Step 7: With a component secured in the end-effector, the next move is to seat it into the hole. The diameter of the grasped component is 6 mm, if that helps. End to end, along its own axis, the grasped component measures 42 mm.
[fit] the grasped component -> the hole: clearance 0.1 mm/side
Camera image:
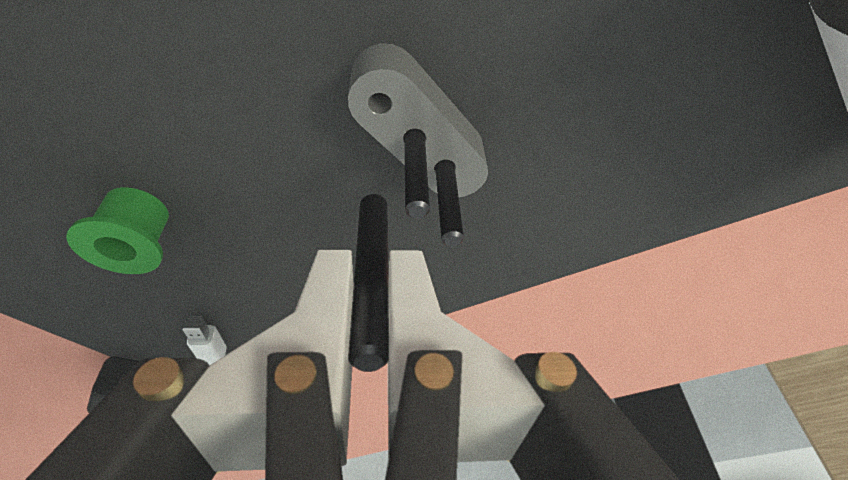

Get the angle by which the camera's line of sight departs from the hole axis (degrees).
32.2°
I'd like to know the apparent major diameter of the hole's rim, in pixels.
24 px
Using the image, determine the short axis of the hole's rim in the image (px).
21 px
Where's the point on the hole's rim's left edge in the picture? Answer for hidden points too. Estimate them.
(368, 103)
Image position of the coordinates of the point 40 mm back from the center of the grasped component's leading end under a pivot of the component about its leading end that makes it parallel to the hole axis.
(364, 380)
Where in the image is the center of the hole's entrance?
(379, 104)
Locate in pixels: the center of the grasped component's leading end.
(373, 203)
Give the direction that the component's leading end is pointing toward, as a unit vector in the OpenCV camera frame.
[-0.07, -0.61, 0.79]
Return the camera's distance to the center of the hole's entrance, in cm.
12.4 cm
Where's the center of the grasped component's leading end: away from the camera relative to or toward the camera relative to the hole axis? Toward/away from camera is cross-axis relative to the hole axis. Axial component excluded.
away
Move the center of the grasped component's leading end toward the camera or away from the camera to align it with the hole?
toward
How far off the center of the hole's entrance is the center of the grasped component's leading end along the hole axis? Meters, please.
0.0351 m
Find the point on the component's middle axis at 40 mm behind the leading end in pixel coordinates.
(368, 352)
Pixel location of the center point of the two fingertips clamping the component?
(371, 288)
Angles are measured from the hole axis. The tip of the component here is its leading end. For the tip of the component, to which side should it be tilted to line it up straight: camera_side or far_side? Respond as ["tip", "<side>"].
["tip", "camera_side"]
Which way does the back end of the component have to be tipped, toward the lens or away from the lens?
Away from the lens
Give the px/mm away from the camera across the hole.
3.3
